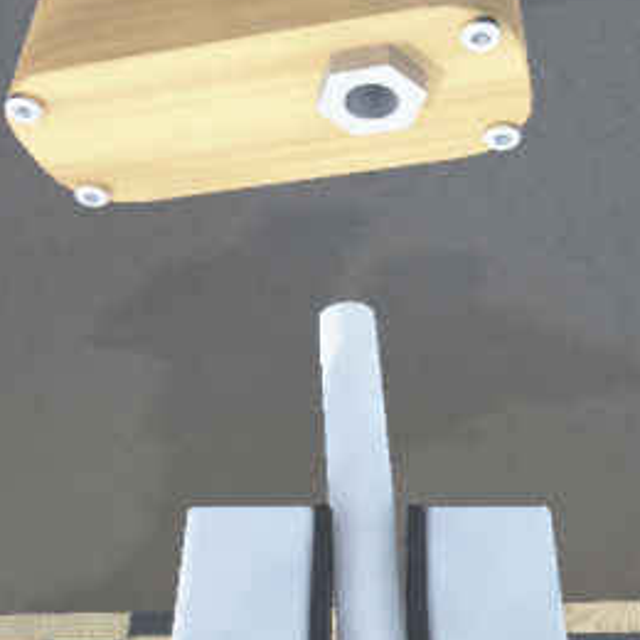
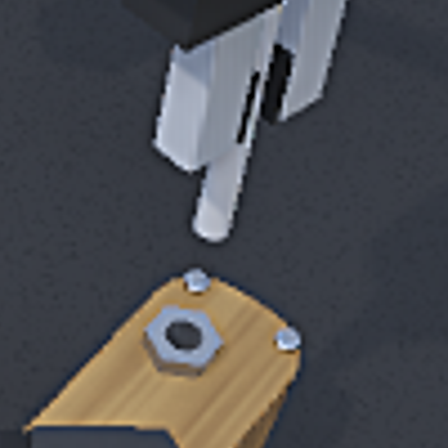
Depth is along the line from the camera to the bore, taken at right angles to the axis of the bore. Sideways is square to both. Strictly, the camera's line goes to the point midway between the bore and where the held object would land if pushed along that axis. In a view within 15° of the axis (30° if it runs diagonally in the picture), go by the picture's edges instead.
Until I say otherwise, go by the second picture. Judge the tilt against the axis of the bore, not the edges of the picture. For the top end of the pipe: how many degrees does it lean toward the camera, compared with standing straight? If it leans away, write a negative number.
-8°
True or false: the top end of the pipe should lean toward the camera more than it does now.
True
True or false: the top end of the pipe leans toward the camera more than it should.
False
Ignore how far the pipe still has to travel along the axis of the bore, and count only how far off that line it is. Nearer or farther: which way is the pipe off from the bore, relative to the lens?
Nearer
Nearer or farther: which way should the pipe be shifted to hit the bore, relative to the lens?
Farther
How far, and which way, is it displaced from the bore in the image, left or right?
2 mm left
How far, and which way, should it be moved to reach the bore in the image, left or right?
2 mm right
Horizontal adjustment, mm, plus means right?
2 mm
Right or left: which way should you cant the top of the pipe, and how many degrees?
Right, 3 degrees
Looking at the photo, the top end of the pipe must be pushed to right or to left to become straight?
right
